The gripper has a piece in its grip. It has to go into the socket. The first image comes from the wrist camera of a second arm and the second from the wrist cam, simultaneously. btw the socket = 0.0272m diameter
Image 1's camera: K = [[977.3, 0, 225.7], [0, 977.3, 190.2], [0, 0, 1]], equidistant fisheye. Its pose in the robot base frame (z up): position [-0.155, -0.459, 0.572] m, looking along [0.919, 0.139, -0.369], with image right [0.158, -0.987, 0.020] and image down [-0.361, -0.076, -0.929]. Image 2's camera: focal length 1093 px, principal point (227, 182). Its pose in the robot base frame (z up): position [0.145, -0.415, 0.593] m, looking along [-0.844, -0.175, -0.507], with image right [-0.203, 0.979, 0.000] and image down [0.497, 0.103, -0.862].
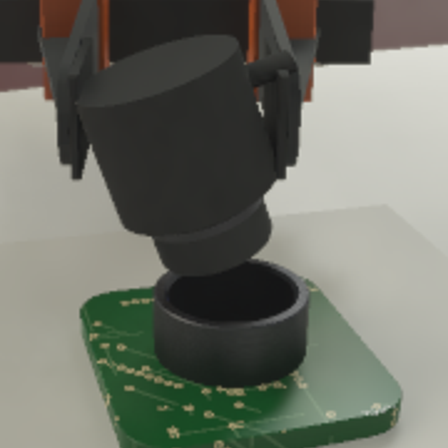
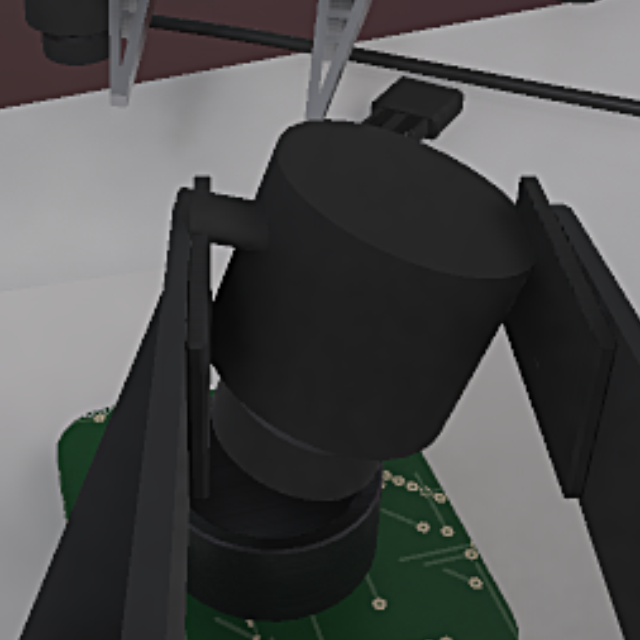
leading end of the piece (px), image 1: (217, 246)
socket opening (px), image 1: (231, 289)
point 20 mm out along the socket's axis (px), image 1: (233, 203)
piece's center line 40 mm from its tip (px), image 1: (156, 74)
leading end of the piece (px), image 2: (292, 435)
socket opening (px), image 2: (269, 461)
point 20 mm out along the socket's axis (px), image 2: (271, 355)
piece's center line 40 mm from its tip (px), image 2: (403, 200)
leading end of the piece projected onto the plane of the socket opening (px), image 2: (290, 480)
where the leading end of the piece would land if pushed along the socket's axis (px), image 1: (217, 281)

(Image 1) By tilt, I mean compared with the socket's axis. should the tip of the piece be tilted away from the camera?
no

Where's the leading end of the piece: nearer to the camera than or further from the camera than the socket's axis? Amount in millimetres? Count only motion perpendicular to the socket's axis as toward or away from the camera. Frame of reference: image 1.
further, 4 mm

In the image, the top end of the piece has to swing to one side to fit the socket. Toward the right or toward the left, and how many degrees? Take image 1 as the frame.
Toward the right, 18°

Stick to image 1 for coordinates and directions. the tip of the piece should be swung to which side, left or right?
left

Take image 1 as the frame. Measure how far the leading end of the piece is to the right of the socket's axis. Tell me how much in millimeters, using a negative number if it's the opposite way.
-3

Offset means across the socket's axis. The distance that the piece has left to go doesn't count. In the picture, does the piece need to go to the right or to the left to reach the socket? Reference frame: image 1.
It needs to go to the right.
